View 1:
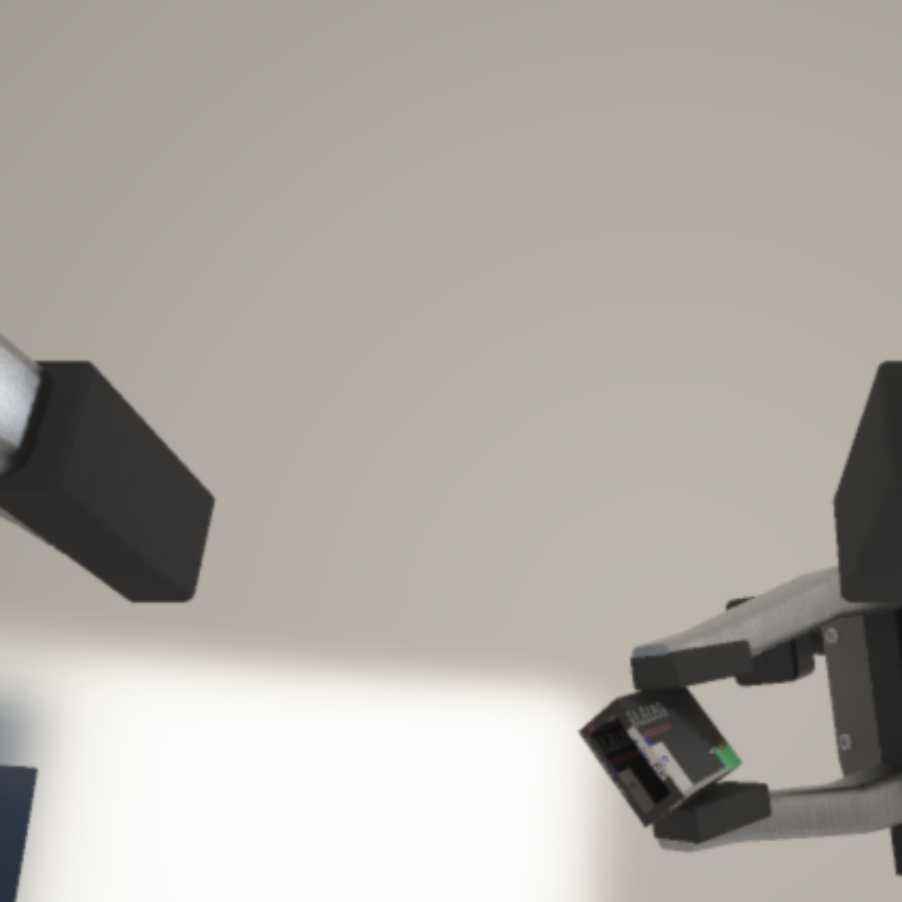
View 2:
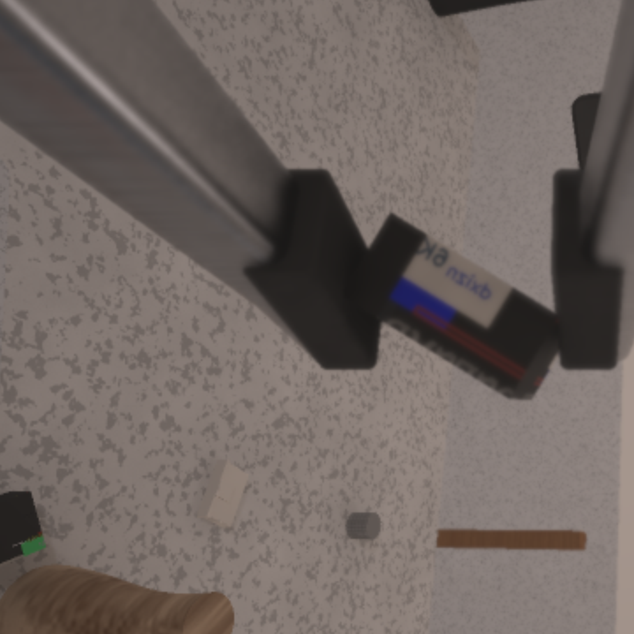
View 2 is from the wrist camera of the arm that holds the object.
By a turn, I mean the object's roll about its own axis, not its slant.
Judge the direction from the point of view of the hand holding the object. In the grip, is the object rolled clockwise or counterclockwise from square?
clockwise
